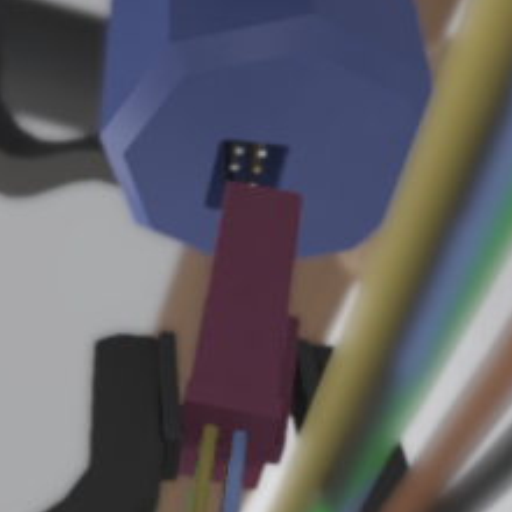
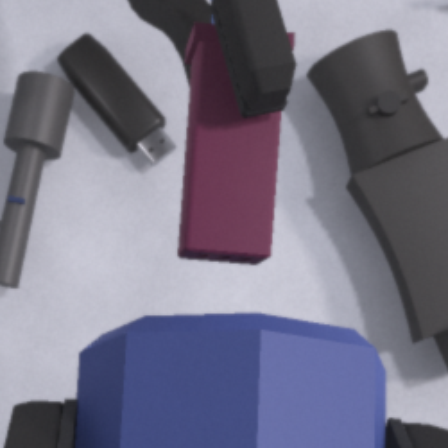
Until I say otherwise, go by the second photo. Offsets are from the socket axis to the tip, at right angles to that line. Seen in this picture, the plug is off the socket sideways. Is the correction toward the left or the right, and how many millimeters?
Toward the right, 4 mm
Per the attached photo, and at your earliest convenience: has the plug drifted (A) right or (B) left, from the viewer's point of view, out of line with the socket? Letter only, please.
B
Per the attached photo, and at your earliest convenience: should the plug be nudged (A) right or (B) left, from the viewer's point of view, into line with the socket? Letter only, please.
A
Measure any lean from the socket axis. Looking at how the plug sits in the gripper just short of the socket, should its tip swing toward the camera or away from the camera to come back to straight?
Its tip should swing 9° toward the camera.
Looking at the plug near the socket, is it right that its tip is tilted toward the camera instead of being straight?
No
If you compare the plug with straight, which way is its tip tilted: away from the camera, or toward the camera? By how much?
Away from the camera, 9 degrees
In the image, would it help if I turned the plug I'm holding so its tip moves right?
Yes
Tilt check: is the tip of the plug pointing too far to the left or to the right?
left
